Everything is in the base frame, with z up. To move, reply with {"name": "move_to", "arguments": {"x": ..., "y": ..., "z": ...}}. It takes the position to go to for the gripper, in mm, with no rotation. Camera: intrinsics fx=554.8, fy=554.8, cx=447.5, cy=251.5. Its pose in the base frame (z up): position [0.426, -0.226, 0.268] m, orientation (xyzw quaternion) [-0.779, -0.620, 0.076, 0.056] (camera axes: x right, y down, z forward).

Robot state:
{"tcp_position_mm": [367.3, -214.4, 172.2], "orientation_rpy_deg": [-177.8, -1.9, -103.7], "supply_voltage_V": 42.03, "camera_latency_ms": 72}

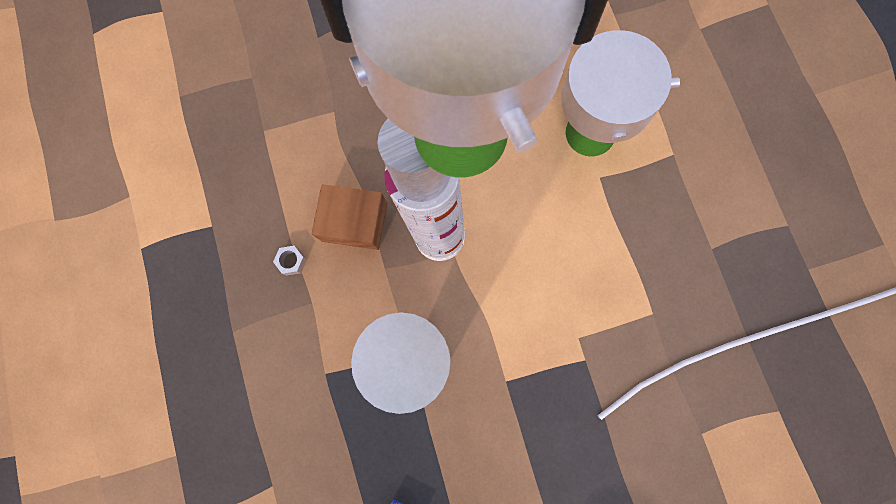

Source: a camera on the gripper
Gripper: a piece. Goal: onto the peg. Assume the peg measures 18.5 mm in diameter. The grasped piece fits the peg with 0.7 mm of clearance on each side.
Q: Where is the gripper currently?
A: [367.3, -214.4, 172.2]
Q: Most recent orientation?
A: [-177.8, -1.9, -103.7]
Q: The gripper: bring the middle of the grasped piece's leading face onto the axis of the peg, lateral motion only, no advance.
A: {"name": "move_to", "arguments": {"x": 365.0, "y": -227.9, "z": 172.2}}
